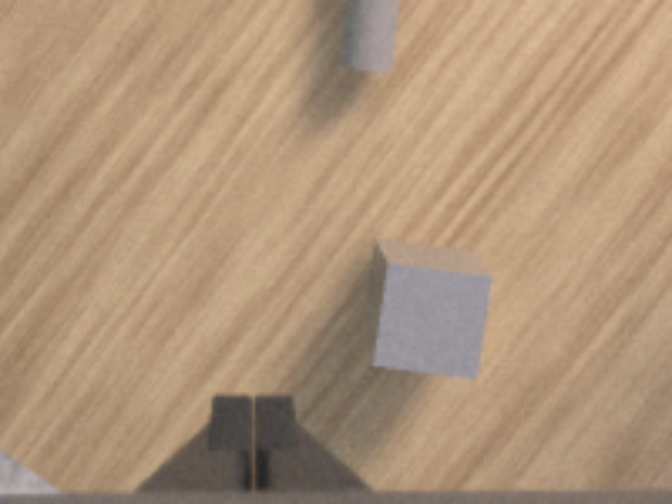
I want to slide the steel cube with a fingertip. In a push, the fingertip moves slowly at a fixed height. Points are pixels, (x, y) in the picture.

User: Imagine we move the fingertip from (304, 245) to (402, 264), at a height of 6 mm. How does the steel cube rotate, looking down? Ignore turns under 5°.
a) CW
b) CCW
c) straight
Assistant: a
